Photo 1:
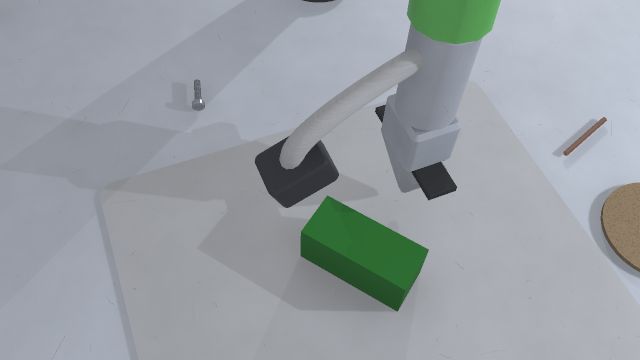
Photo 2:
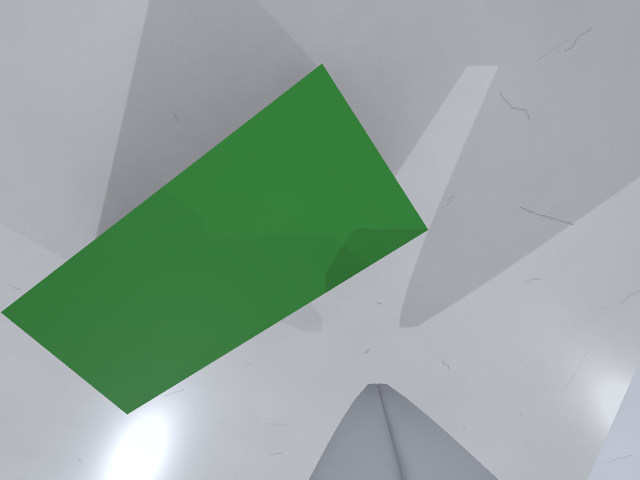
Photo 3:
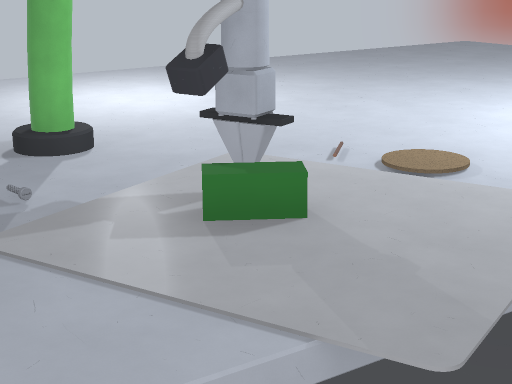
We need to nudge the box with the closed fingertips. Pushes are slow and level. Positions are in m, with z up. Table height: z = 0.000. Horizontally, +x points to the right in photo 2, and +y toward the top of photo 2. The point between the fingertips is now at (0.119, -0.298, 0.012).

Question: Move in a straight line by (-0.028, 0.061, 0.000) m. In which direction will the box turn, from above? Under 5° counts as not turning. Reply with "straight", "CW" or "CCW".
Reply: CCW
